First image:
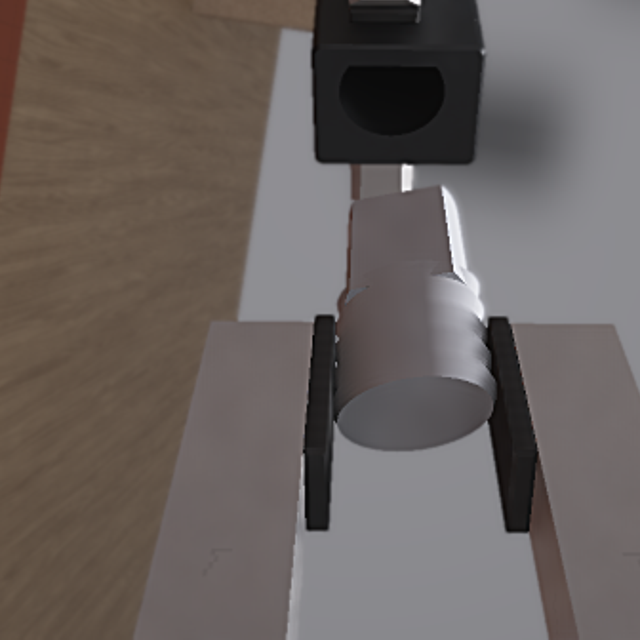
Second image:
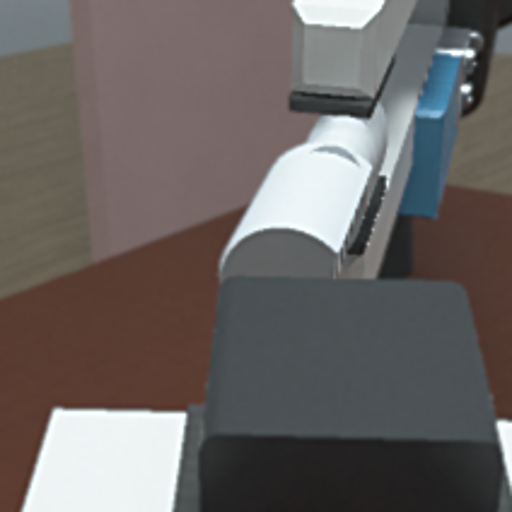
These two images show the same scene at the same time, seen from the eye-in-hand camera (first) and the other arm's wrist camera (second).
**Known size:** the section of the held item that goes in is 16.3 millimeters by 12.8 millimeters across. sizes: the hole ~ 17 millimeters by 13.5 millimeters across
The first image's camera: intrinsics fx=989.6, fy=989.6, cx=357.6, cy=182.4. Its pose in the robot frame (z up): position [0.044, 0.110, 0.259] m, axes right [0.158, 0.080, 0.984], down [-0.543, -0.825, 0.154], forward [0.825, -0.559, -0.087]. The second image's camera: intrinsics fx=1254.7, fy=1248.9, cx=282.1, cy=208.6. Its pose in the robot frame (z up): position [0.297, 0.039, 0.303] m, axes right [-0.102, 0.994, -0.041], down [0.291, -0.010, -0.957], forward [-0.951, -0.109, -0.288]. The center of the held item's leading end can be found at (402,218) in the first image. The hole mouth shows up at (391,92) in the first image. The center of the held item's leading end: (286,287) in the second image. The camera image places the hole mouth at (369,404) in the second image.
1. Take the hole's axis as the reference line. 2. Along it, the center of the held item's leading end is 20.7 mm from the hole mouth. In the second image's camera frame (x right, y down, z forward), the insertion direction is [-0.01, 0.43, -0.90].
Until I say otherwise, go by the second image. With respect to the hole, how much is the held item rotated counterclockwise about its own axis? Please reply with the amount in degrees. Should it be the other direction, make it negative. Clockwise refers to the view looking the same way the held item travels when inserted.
12
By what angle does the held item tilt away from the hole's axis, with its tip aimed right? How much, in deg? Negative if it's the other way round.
-11
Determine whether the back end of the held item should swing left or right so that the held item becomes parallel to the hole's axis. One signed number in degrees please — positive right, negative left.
-11
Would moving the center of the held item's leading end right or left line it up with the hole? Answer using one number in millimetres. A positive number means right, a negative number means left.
8.5
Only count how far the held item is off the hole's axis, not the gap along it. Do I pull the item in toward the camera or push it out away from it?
Push it out away from the camera, 2.0 mm.
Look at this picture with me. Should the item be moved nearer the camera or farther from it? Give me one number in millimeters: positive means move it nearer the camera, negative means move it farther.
-2.0 mm
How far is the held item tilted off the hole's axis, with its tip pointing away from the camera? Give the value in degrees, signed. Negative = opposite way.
-1
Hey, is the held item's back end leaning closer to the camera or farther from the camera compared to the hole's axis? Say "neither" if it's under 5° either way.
neither
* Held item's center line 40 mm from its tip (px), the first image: (413,390)
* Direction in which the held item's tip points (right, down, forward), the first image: [0.01, -0.46, 0.89]
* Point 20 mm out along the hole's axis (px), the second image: (361,303)
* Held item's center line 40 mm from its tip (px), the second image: (345,154)
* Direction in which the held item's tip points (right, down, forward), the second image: [-0.21, 0.42, -0.88]
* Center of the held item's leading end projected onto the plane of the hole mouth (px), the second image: (283,389)
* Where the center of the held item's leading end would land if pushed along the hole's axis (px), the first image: (399,136)
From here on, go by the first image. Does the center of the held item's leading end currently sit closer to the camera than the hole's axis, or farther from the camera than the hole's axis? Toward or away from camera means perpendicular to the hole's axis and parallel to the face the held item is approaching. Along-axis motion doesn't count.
Farther
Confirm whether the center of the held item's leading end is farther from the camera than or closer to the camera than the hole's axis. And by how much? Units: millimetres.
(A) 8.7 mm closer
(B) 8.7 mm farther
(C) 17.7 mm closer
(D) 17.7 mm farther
B
